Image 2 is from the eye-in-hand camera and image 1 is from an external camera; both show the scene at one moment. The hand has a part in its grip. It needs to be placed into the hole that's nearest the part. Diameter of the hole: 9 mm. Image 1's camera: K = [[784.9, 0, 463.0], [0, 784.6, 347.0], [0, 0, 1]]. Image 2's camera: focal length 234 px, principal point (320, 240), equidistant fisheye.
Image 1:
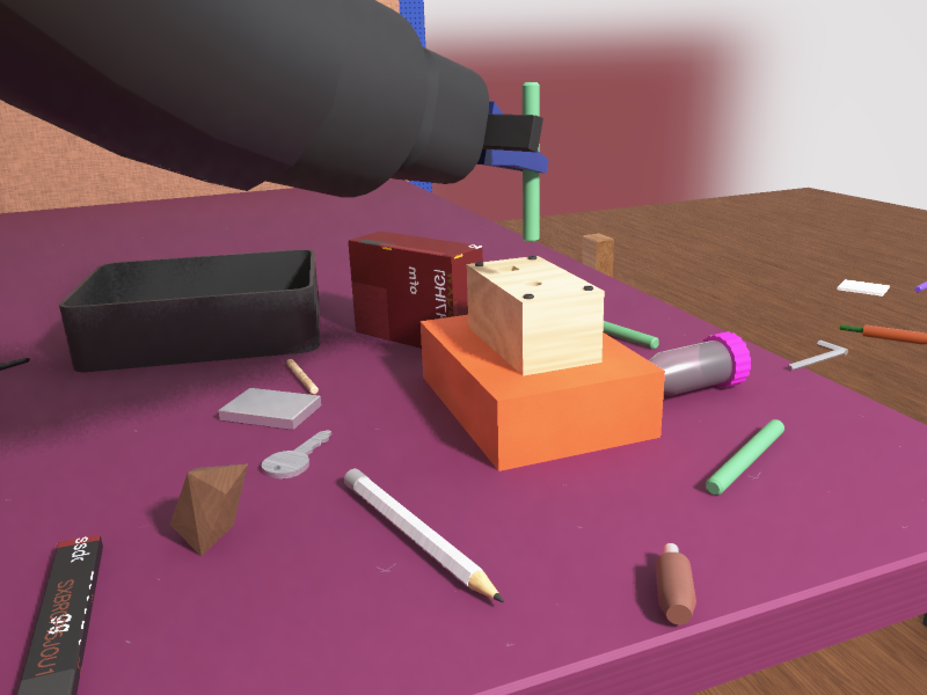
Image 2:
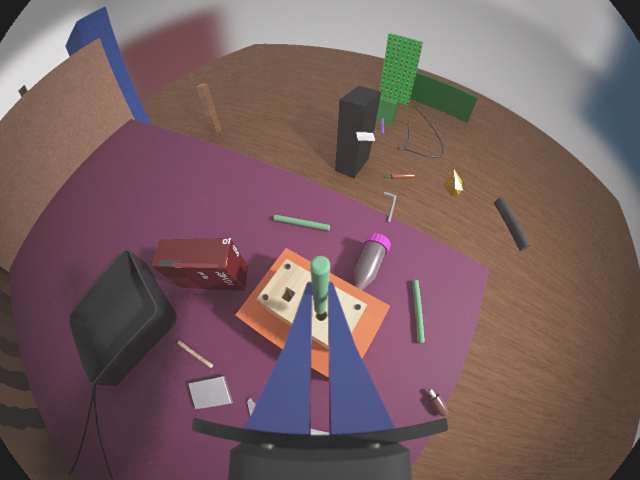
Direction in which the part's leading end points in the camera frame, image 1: [0.03, 0.93, 0.35]

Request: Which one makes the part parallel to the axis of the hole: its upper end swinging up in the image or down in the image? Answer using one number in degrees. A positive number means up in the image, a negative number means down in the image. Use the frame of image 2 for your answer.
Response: 0

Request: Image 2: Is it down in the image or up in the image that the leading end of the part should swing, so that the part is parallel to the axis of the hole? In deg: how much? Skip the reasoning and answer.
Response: 0 deg
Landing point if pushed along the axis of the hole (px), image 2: (320, 315)
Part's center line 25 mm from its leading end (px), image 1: (530, 189)
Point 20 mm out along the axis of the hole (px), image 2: (321, 309)
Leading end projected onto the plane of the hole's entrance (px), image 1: (531, 283)
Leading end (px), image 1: (530, 240)
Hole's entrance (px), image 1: (532, 283)
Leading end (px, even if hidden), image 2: (320, 308)
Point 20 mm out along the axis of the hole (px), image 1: (532, 243)
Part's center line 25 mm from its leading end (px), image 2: (320, 298)
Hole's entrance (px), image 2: (320, 315)
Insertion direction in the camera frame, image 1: [0.03, 0.93, 0.35]

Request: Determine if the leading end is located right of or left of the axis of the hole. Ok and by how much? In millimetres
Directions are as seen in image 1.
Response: 0.7 mm left
